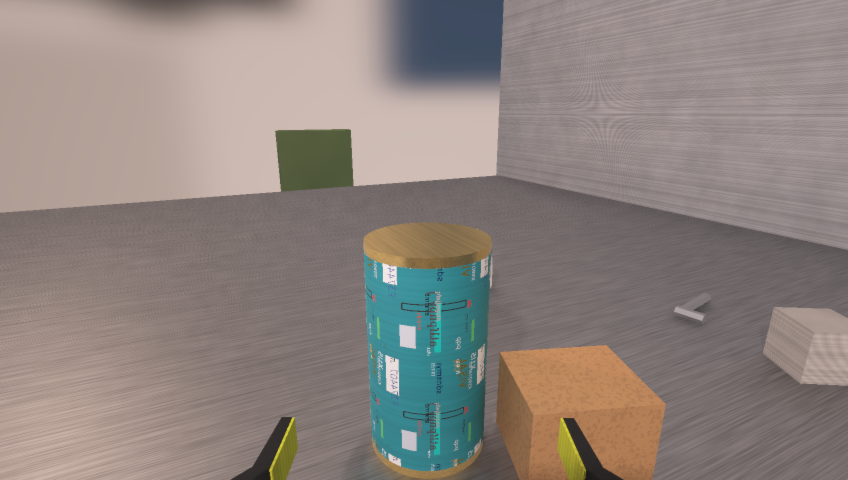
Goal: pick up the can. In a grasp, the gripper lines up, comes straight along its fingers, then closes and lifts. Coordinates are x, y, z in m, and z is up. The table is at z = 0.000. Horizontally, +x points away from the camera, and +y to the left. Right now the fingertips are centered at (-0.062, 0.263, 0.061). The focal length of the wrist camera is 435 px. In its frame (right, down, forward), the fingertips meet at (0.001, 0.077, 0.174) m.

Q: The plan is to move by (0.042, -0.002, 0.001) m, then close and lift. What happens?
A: It slips out as the fingers close.

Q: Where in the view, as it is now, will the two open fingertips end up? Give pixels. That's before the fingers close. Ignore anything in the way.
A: (325, 371) and (538, 371)

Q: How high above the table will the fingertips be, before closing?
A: 0.062 m

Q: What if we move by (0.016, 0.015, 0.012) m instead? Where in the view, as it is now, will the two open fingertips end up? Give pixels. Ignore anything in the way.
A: (270, 382) and (514, 383)

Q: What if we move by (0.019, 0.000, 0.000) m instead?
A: (308, 402) and (545, 403)

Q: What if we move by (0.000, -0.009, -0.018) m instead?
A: (322, 468) and (577, 469)

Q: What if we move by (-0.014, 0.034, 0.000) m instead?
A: (194, 460) and (478, 461)

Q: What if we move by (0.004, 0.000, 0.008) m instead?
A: (297, 409) and (557, 410)

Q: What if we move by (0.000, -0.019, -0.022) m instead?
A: (346, 476) and (599, 477)
